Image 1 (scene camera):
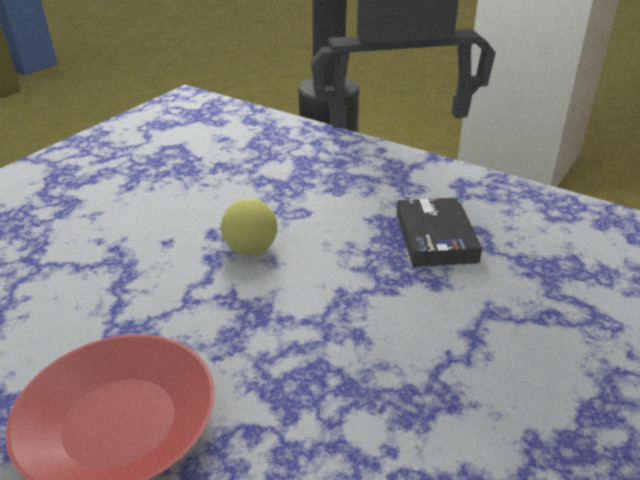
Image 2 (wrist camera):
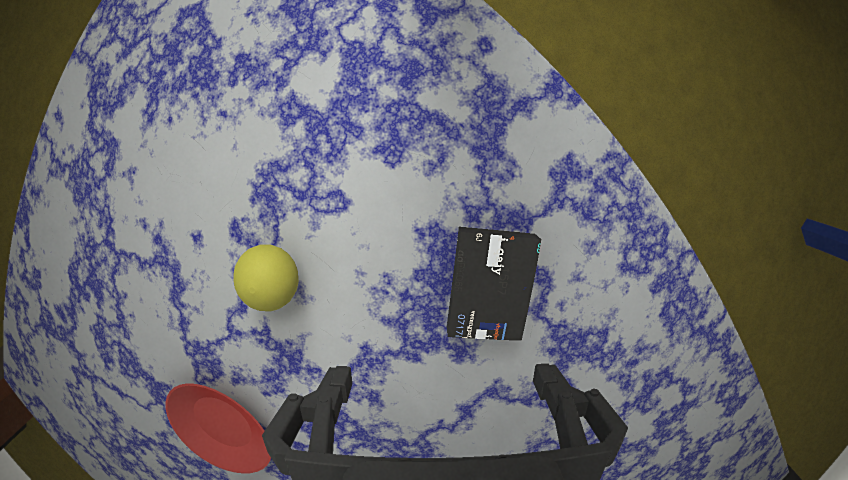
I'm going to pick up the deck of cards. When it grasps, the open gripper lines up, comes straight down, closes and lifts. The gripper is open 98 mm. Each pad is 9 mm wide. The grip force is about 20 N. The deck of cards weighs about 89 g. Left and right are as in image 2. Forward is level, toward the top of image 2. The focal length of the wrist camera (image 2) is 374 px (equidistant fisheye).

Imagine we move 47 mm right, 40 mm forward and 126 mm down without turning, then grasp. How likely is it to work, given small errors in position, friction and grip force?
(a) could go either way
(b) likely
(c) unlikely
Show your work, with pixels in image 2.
Open fingertips: (434, 241) and (551, 241)
Their height above the table: 8 mm
Way in: clear.
The fingers overlap it by 11 mm from their tips.
Width at the pads: 66 mm
Once gripped, the pads press on it head-on.
Weight: about 89 g
Center of mass: (491, 286), 38 mm horizontally from the middle of where it's gripped
The pads can hold that.
Answer: b
